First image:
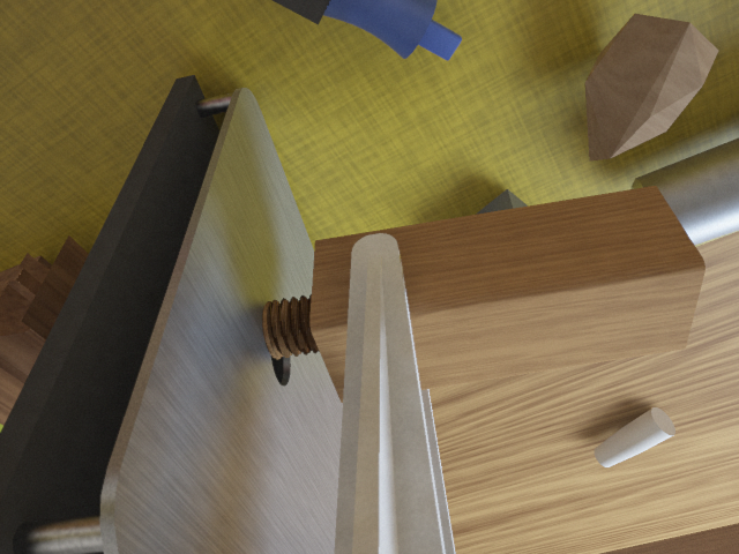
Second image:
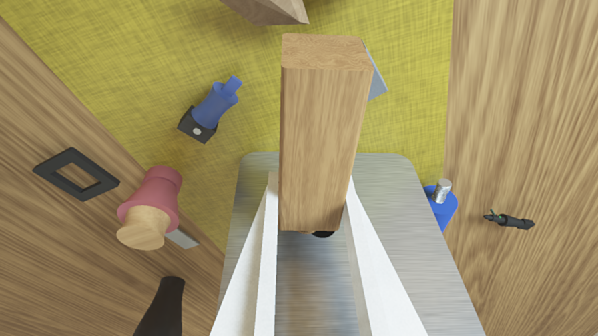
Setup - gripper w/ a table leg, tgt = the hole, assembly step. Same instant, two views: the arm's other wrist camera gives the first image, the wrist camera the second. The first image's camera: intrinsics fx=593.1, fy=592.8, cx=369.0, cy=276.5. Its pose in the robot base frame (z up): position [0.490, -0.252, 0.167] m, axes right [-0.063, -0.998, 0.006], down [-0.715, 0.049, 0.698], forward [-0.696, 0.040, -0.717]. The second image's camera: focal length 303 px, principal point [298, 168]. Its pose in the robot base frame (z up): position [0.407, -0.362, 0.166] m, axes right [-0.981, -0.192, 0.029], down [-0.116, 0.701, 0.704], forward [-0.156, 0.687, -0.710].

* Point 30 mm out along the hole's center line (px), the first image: [388, 339]

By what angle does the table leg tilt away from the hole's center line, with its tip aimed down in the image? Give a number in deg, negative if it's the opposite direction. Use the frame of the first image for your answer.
1

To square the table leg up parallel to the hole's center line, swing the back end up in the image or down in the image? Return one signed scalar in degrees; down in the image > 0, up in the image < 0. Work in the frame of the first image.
1

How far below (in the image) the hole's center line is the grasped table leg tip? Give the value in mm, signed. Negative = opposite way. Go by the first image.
-7.0
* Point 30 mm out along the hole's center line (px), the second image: [327, 191]
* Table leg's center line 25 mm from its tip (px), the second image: [308, 194]
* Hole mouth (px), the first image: [280, 355]
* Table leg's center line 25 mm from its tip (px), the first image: [363, 315]
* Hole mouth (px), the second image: [321, 225]
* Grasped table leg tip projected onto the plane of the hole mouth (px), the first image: [270, 330]
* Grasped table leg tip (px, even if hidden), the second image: [305, 223]
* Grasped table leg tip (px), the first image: [271, 330]

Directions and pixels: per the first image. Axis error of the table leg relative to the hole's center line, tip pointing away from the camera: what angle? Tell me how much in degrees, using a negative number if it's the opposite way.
-1

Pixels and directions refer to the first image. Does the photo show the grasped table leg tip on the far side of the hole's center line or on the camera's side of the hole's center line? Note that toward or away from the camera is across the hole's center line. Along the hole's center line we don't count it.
Camera's side

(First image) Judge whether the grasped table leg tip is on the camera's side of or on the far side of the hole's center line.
Camera's side
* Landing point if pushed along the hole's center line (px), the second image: [305, 223]

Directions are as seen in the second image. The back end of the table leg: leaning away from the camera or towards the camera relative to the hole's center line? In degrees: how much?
1° away

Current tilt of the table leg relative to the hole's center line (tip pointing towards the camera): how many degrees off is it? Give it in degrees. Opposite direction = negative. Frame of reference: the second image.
1
